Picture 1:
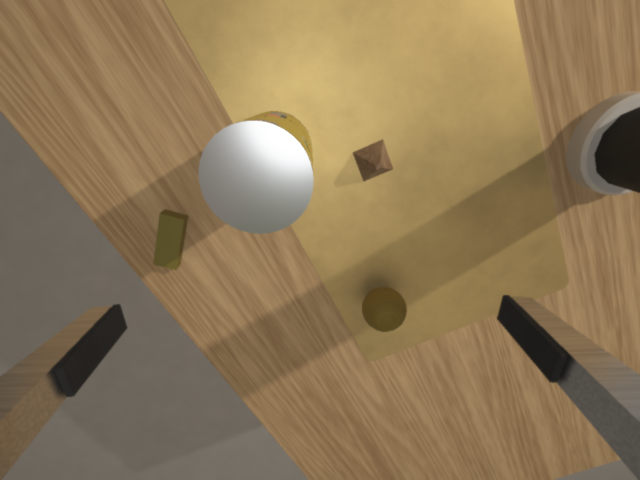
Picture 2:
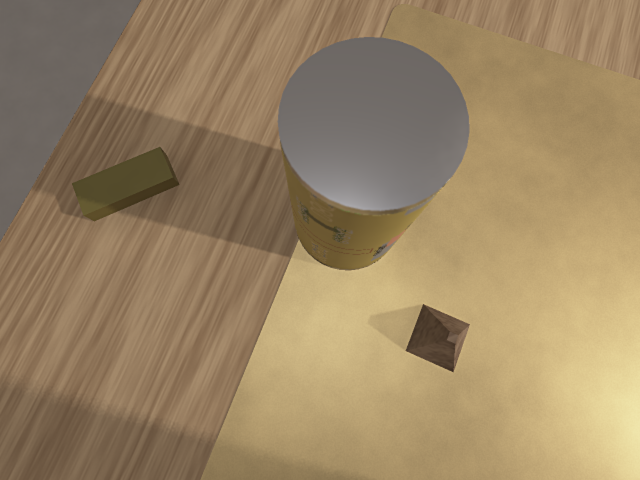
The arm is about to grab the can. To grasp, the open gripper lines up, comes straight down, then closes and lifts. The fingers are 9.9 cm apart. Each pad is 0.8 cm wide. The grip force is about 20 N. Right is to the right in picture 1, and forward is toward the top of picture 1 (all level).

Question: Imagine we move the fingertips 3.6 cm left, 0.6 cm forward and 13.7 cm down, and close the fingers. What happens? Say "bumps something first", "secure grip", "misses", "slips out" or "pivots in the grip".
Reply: secure grip

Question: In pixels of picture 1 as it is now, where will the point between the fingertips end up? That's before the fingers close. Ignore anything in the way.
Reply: [255, 175]

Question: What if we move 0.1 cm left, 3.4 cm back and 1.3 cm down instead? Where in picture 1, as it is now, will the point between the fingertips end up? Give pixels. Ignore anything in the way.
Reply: [312, 371]

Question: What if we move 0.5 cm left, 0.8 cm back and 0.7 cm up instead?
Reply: [295, 354]

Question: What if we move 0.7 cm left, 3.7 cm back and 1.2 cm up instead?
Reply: [291, 447]

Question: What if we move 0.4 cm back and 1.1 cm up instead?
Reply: [314, 353]

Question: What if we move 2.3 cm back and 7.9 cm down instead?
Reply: [312, 255]

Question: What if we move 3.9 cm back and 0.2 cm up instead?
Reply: [315, 420]
